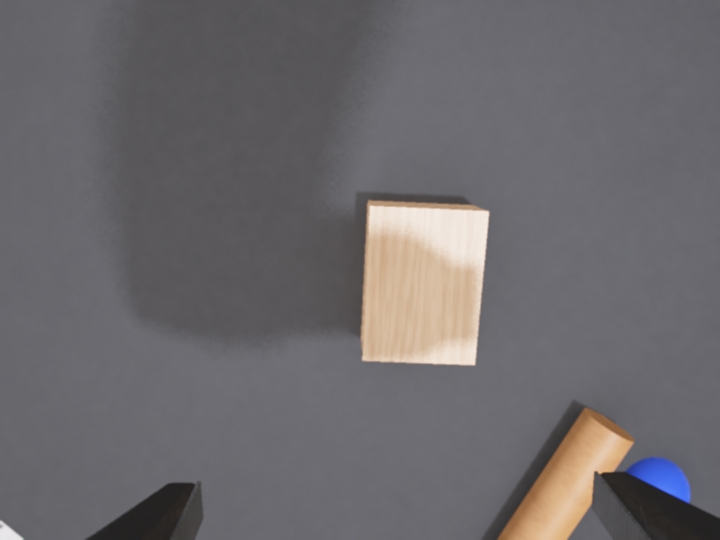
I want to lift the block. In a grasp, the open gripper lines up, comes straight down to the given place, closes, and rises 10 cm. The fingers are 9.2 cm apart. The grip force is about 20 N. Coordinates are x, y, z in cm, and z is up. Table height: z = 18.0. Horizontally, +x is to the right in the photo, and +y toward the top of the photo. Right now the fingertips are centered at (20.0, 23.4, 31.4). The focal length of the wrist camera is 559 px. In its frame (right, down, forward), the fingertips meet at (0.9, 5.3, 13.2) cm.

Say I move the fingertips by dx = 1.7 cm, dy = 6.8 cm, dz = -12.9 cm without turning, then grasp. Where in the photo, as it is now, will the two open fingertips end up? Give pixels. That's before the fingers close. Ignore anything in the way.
(308, 180) and (518, 177)

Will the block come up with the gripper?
No.

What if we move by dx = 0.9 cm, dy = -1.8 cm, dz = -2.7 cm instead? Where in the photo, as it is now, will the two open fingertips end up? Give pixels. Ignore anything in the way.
(260, 500) and (578, 491)

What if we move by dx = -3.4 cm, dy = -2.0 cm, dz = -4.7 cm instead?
(138, 469) and (422, 462)

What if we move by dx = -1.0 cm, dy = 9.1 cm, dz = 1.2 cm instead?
(99, 88) and (606, 81)

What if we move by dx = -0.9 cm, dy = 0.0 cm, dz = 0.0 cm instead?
(162, 499) and (553, 489)
